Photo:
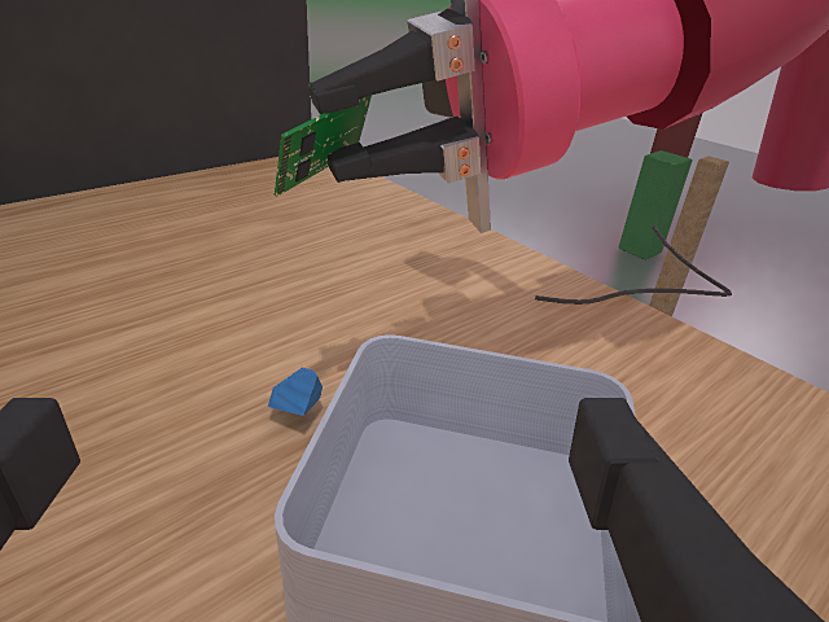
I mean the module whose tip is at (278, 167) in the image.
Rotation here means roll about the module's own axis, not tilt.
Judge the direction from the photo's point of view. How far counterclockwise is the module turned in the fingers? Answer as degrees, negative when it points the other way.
-29

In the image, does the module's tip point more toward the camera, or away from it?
toward
